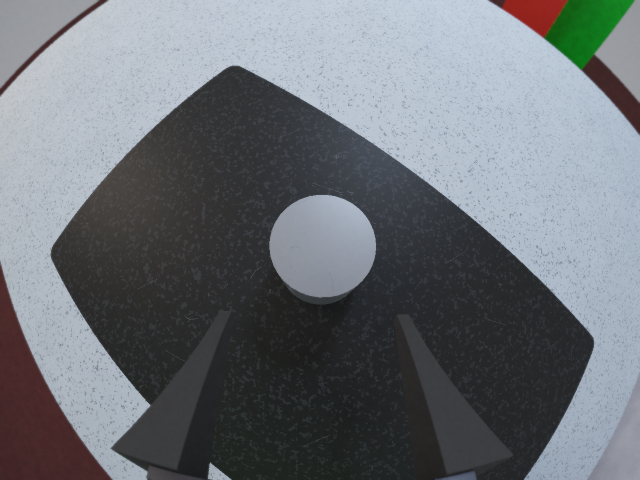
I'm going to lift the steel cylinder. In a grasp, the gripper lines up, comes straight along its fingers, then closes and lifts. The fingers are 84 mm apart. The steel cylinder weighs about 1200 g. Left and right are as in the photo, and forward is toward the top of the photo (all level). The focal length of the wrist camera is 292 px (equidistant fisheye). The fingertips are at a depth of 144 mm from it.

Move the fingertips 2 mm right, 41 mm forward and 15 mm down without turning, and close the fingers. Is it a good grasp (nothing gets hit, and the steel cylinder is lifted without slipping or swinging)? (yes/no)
yes
